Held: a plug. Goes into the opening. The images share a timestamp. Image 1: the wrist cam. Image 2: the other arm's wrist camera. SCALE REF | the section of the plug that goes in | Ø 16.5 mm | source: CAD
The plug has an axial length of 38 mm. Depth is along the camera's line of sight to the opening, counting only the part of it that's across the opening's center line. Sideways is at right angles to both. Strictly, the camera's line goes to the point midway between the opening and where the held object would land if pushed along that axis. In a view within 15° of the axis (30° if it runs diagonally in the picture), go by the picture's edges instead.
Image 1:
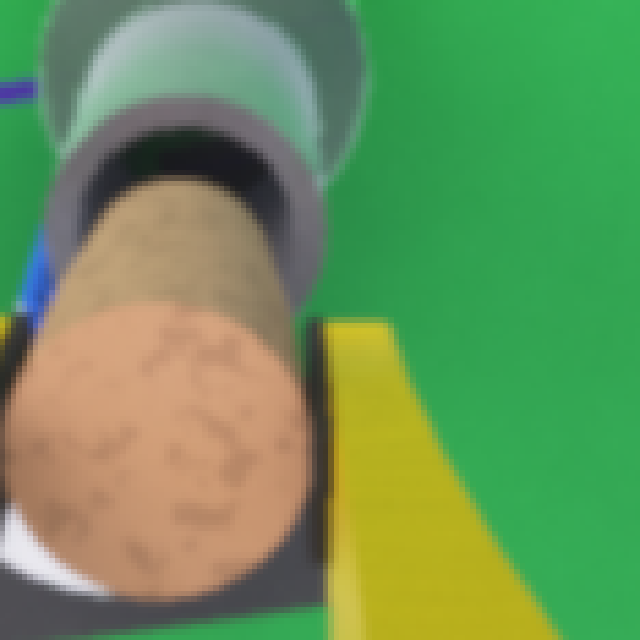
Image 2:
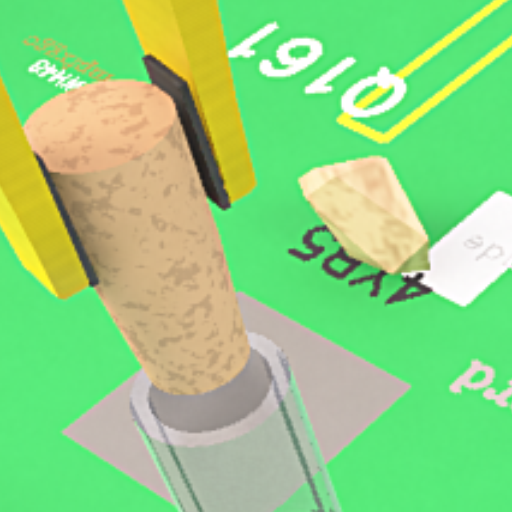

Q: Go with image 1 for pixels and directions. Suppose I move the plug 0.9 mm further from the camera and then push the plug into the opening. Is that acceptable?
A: Not yet. That move goes the wrong way. Move the plug 0.9 mm nearer to the camera. Then guide it straight in.
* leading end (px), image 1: (178, 269)
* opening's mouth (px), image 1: (185, 232)
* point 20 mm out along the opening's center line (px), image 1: (175, 316)
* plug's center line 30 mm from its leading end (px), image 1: (162, 404)
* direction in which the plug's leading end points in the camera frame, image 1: [-0.01, -0.18, 0.98]
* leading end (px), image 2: (198, 358)
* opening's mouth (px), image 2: (210, 386)
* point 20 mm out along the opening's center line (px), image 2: (165, 280)
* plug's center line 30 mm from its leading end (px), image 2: (121, 180)
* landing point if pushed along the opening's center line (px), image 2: (212, 391)
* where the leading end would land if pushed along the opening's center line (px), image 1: (181, 244)
